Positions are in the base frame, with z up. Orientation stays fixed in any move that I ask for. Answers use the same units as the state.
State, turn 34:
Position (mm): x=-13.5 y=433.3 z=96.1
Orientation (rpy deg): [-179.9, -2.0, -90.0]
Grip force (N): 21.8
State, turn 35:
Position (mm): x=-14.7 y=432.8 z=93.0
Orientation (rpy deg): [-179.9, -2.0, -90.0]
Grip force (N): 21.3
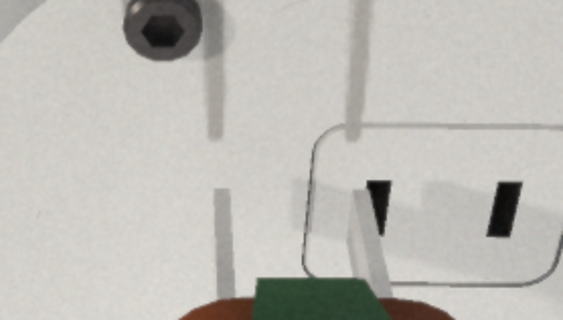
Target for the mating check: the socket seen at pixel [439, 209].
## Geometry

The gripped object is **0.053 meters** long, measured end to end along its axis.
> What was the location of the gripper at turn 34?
x=-13.5 y=433.3 z=96.1
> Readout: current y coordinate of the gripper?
432.8
